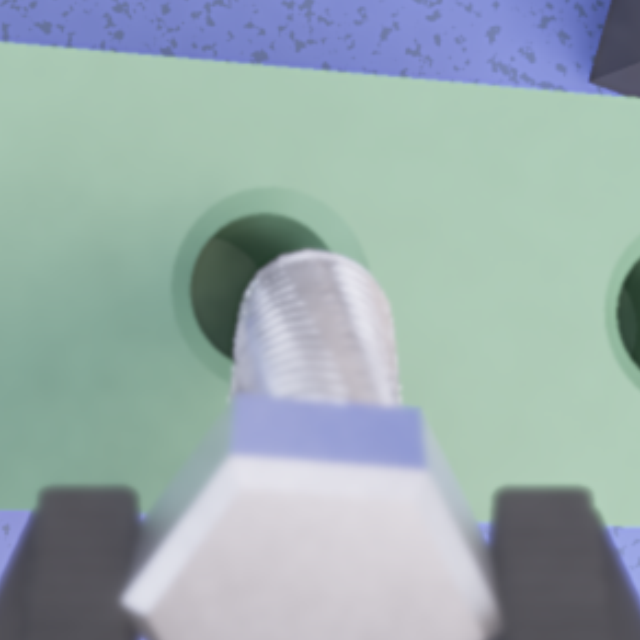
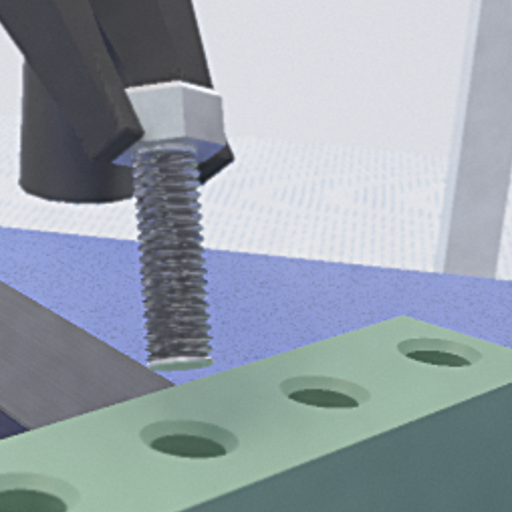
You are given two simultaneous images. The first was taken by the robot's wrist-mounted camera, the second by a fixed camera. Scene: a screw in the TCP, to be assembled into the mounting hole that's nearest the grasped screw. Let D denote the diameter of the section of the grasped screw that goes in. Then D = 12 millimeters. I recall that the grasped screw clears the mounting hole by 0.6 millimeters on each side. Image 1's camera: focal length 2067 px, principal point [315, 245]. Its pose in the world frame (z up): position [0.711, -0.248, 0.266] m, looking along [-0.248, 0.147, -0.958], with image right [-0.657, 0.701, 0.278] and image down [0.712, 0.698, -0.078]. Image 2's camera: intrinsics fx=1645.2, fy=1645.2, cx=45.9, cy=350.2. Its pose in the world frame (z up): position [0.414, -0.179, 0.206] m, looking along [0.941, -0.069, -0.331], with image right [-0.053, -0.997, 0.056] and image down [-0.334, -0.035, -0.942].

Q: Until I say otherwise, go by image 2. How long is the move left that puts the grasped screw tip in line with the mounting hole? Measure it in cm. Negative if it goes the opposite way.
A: -0.25

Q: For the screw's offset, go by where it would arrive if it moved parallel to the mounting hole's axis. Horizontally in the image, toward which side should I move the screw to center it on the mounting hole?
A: The right.

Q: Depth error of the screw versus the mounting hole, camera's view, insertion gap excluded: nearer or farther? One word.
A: farther

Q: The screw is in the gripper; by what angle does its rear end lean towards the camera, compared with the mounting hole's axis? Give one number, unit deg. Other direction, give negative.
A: -27

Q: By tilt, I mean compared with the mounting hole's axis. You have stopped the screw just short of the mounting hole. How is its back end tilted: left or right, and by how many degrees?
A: Left, 9°

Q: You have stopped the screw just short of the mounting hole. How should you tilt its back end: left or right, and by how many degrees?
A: Right, 9°
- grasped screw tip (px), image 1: [315, 320]
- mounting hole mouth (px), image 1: [272, 289]
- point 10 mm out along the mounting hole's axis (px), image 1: [305, 282]
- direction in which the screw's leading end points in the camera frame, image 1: [0.00, -0.32, 0.95]
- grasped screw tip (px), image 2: [180, 366]
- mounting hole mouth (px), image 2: [188, 438]
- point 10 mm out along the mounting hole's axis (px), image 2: [193, 383]
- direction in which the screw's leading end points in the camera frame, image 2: [0.06, 0.99, -0.14]
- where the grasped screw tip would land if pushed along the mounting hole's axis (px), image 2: [174, 433]
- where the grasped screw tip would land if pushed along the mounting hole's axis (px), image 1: [274, 326]

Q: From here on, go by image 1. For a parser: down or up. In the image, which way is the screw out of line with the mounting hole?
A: down
